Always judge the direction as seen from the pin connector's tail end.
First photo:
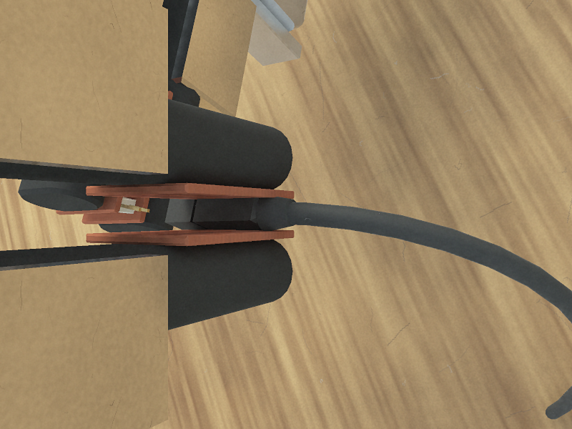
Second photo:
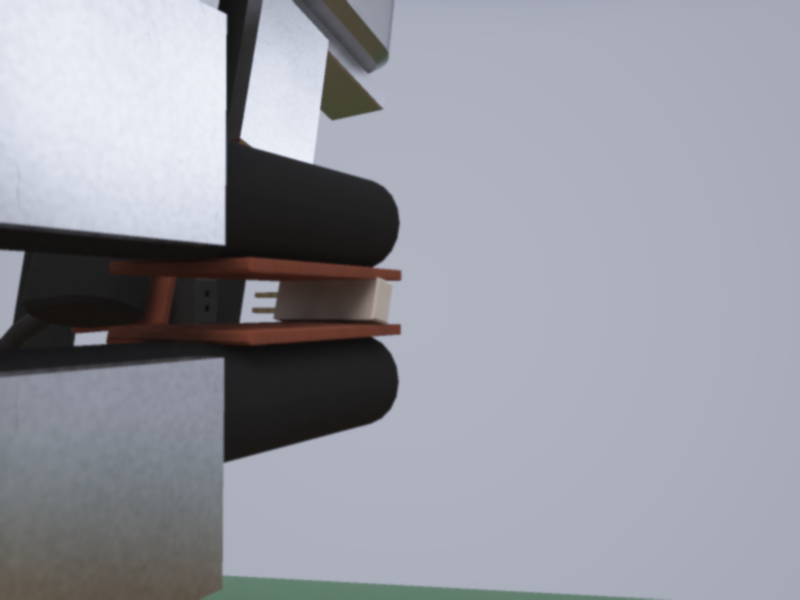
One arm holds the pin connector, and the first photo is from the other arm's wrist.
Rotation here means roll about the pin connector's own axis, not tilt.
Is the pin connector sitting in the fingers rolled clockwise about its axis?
yes
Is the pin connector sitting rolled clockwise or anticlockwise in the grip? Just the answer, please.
clockwise
